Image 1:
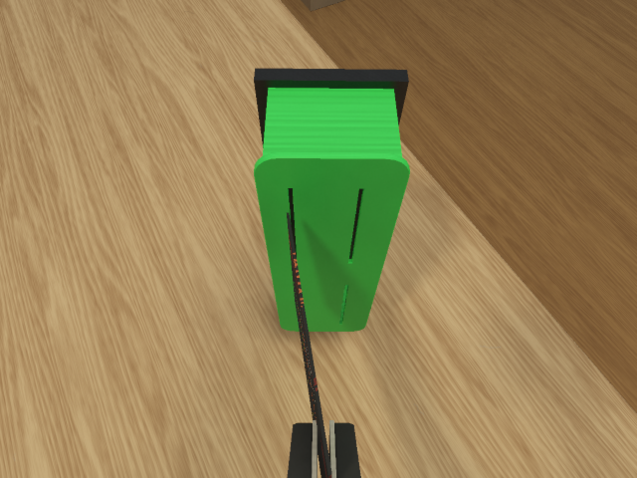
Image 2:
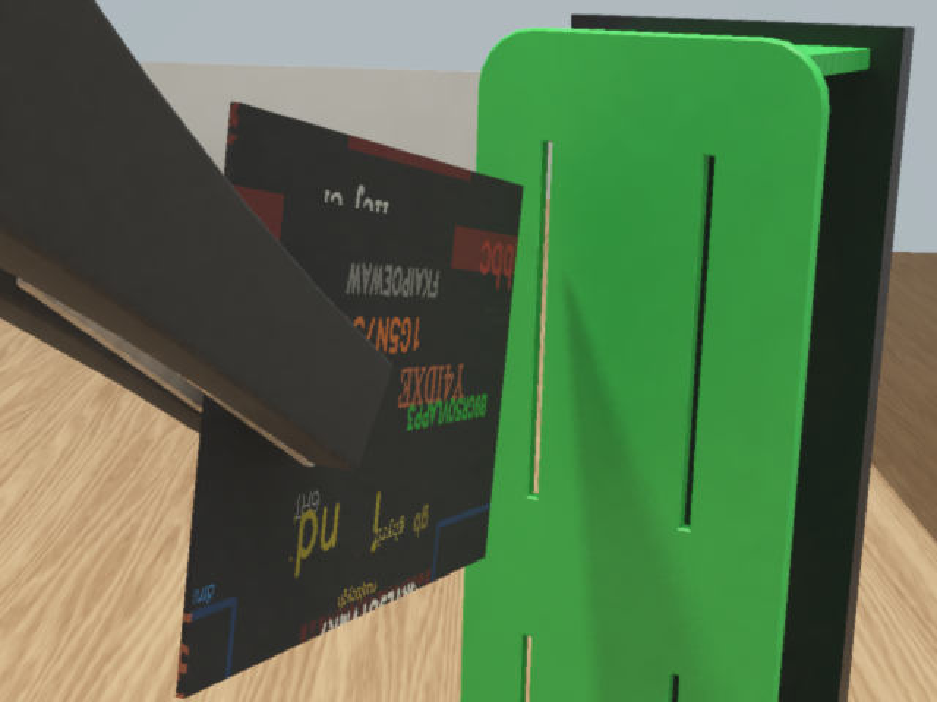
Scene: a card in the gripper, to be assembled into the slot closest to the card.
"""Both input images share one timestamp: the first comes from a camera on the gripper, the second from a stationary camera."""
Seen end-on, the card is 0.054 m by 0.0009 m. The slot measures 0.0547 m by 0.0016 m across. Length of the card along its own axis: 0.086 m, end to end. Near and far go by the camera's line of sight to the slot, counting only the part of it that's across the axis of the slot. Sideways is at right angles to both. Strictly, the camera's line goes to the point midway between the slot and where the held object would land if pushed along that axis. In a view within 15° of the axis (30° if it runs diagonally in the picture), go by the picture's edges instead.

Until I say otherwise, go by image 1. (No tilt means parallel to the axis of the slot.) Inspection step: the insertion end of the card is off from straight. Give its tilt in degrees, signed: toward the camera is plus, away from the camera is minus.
-12°
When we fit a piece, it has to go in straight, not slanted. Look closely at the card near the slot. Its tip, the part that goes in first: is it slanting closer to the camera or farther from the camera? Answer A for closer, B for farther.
B
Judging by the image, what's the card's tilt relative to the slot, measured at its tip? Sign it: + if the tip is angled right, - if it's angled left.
-8°
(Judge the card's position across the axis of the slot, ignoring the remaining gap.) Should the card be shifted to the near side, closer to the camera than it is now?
Yes
